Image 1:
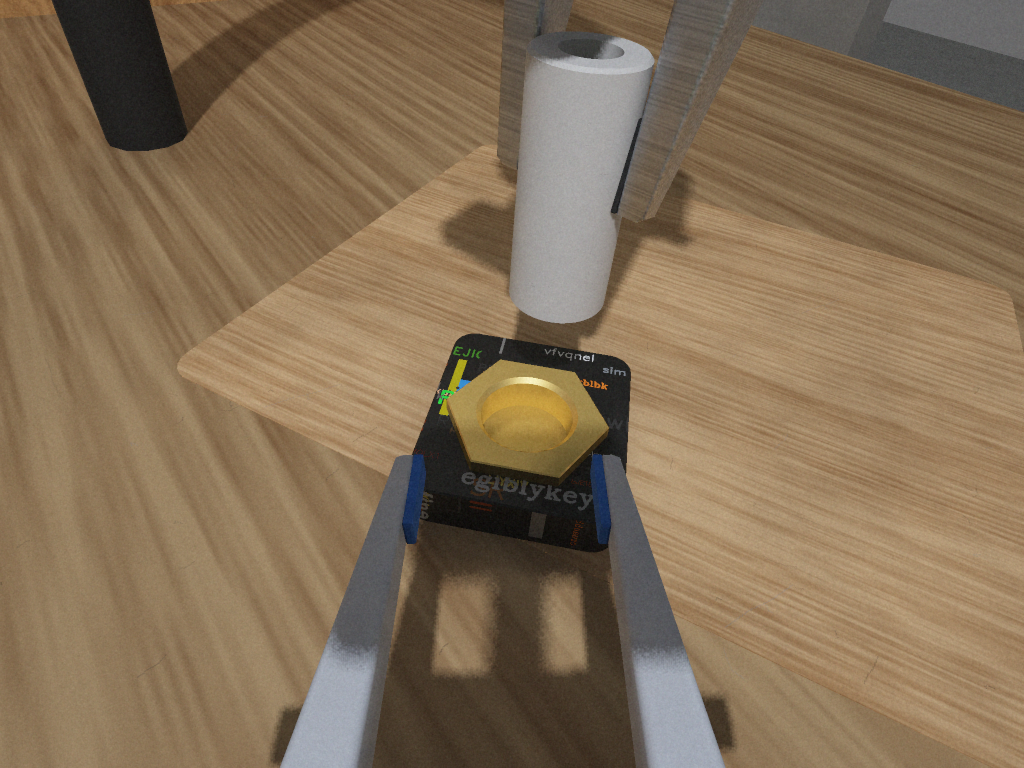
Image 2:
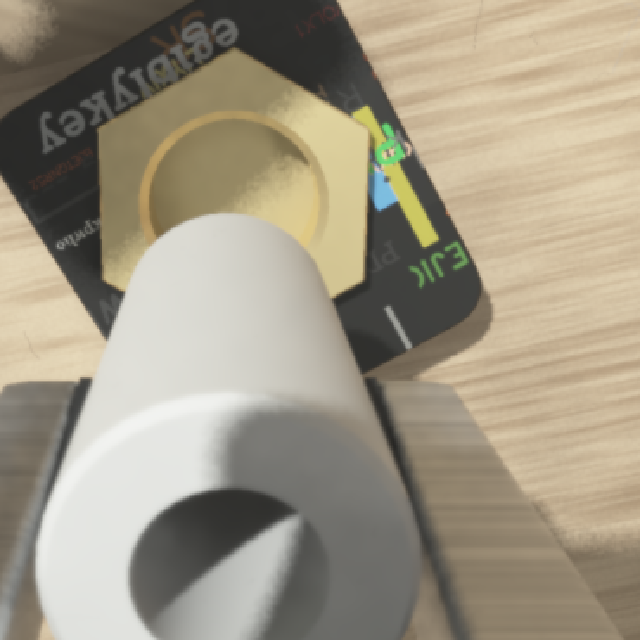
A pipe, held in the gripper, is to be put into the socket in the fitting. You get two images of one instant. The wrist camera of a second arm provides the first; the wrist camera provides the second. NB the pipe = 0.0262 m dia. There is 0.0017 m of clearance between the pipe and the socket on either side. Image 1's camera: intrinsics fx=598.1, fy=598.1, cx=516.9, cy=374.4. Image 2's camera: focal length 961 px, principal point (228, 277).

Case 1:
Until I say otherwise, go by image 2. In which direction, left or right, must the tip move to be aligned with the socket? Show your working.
Tip at (227, 313), socket at (233, 206)
Gap along the axis ≈ 44.7 mm
Pushed straight in, it lands at (227, 237)
Its miss has a component of 6.7 px left
Scale that way ≈ 5.8 px/mm
Offset = 6.7 / 5.8 = 1.2 mm
Final answer: Right
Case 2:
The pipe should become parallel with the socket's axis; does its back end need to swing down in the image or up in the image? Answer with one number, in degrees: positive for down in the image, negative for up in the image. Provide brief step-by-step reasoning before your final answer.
Tip at (227, 313)
50 mm back along its center line: (228, 501)
If it were straight, that would be at (226, 501)
The difference has a component of 0.2 px up in the image
At about 11.62 px/mm, that's 0.2 / 11.62 = 0.0 mm
Its back end leans asin(0.0 / 50) = 0° that way
Final answer: 0
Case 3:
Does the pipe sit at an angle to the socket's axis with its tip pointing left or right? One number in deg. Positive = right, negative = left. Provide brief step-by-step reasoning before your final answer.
Tip at (227, 313)
50 mm back along its center line: (228, 501)
If it were straight, that would be at (226, 501)
The difference has a component of 2.2 px right
At about 12.83 px/mm, that's 2.2 / 12.83 = 0.2 mm
Its back end leans asin(0.2 / 50) = 0° that way
Final answer: 0
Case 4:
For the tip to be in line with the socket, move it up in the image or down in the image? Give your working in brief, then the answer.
Tip at (227, 313), socket at (233, 206)
Gap along the axis ≈ 44.7 mm
Pushed straight in, it lands at (227, 237)
Its miss has a component of 31.4 px down in the image
Scale that way ≈ 5.69 px/mm
Offset = 31.4 / 5.69 = 5.5 mm
Final answer: Up
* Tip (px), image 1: (556, 293)
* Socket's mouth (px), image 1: (527, 412)
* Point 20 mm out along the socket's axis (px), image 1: (532, 366)
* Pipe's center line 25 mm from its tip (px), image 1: (568, 209)
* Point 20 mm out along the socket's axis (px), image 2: (234, 231)
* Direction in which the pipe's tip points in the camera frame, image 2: [0.00, -0.26, 0.97]
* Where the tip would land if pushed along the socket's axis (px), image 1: (540, 405)
